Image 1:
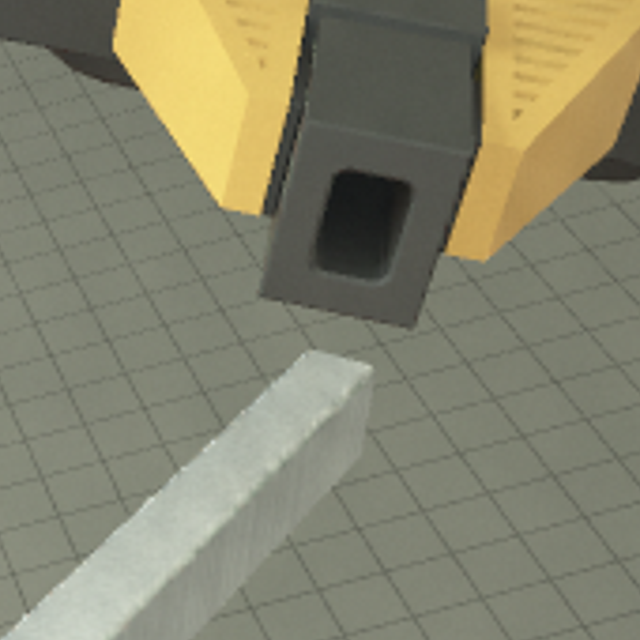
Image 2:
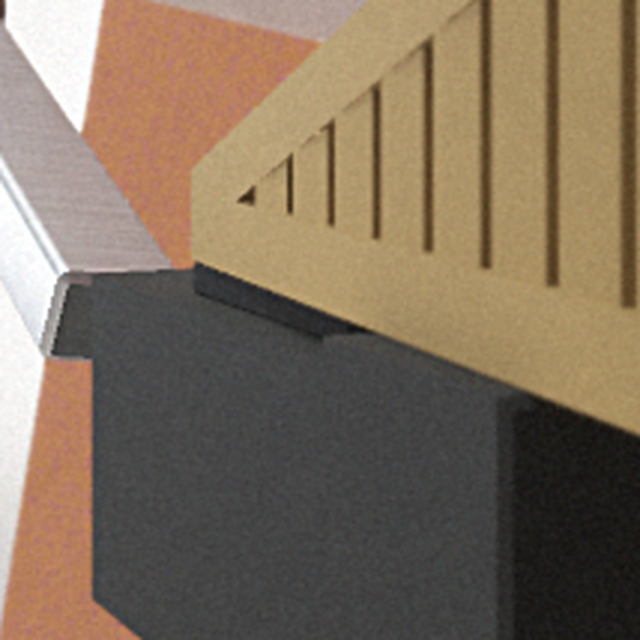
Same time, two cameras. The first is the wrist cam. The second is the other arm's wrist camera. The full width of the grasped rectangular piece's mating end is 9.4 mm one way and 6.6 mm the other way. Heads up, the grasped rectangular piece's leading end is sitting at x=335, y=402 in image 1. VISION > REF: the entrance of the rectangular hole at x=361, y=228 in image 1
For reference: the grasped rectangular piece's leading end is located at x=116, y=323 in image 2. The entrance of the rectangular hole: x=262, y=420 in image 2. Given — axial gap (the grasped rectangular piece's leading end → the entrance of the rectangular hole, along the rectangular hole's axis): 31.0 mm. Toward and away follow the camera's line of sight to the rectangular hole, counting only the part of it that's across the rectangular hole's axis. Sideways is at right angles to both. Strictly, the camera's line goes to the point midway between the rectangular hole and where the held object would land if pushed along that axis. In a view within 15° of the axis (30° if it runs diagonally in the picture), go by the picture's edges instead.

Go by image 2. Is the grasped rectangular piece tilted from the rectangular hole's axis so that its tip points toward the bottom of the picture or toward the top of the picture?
Down
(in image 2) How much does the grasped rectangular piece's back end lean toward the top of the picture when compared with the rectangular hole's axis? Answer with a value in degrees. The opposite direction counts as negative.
19
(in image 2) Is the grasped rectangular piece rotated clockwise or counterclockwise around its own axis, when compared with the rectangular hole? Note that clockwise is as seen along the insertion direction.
Counterclockwise
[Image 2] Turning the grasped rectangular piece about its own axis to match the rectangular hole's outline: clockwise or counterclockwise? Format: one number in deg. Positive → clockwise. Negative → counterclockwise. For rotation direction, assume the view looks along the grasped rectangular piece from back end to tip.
7
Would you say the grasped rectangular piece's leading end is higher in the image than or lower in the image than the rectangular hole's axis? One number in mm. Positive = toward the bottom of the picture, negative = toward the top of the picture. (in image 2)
-1.6
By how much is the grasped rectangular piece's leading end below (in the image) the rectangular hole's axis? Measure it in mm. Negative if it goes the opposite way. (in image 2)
-1.6
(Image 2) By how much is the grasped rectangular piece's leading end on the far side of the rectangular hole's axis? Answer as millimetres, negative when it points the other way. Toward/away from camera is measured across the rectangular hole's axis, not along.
2.3
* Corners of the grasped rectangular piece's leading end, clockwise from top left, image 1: x=313, y=353, x=371, y=368, x=356, y=451, x=301, y=435
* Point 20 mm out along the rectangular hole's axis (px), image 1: x=353, y=319
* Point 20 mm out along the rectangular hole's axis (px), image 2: x=132, y=359
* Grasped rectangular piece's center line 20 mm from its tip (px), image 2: x=37, y=194
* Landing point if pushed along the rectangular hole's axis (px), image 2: x=311, y=407
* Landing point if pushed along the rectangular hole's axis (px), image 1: x=349, y=254
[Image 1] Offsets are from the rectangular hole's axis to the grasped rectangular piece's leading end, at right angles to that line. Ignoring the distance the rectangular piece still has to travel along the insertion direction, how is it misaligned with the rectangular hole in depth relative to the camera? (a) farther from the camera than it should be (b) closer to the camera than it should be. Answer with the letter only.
a
